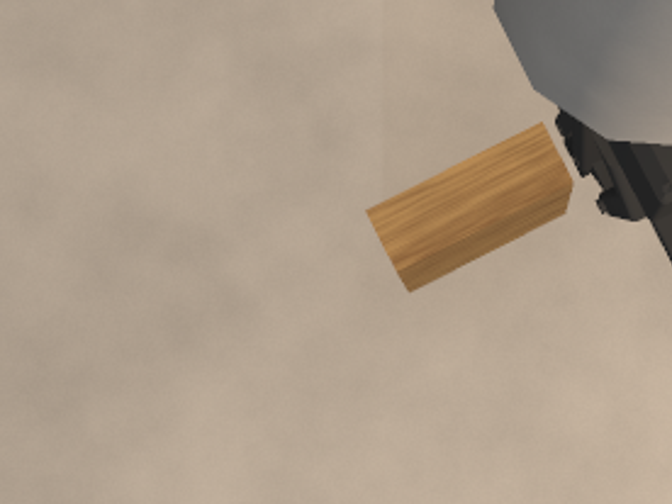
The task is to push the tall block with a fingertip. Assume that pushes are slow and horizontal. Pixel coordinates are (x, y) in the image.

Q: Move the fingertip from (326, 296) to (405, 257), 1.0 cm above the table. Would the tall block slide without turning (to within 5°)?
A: Yes.
